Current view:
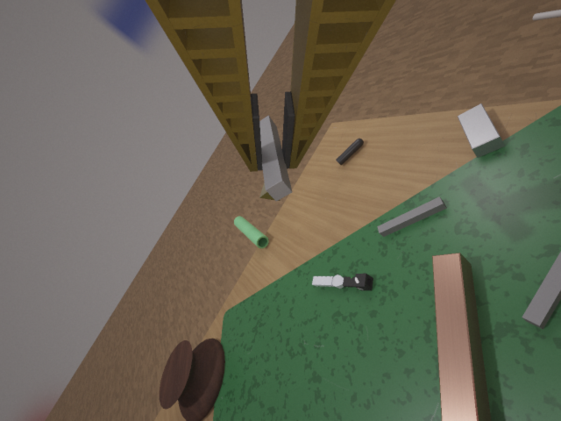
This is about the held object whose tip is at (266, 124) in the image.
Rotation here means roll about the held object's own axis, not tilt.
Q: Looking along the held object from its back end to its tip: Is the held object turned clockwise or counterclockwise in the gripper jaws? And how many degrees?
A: 32° counterclockwise
